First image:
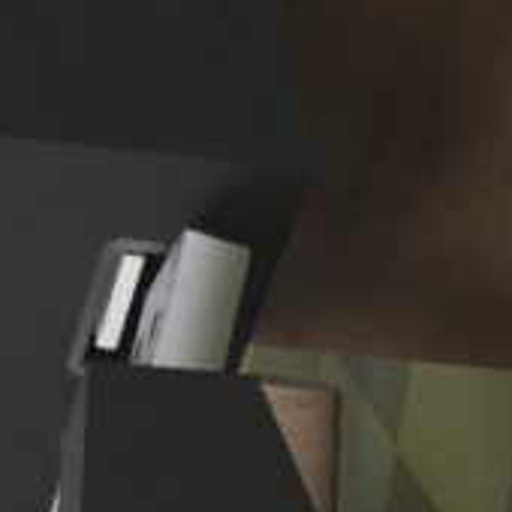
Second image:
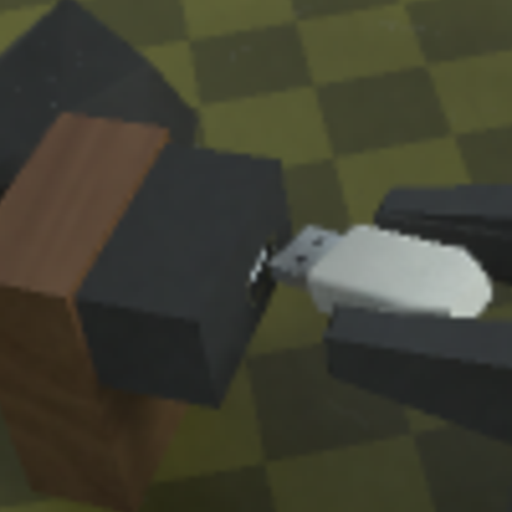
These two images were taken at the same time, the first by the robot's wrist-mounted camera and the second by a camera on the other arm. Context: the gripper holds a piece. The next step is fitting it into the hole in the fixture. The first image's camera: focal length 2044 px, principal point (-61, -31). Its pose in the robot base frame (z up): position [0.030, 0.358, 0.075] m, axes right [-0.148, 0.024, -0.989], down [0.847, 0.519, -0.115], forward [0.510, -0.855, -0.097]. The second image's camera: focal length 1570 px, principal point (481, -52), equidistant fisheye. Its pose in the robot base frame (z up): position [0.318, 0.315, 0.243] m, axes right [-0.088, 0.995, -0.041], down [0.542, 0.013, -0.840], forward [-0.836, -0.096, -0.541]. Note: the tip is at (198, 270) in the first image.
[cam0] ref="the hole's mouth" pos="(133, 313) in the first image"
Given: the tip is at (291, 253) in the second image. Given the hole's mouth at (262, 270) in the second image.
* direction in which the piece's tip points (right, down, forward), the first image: [0.28, -0.82, 0.50]
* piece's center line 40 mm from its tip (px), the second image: (460, 300)
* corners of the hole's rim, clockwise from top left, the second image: (271, 237), (275, 256), (252, 304), (248, 284)
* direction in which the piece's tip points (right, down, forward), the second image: [-0.79, -0.07, 0.61]
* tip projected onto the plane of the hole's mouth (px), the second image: (277, 251)
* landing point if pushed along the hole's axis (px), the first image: (194, 241)
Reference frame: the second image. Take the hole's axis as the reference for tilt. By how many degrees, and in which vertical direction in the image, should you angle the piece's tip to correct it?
5.4° down
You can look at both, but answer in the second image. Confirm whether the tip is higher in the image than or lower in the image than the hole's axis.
higher
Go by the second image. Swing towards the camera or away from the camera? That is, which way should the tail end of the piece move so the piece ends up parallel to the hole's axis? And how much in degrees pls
away, 24.6°
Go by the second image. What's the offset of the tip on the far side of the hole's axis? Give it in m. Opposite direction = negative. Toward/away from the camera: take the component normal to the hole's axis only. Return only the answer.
+0.007
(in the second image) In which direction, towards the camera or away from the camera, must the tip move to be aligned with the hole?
towards
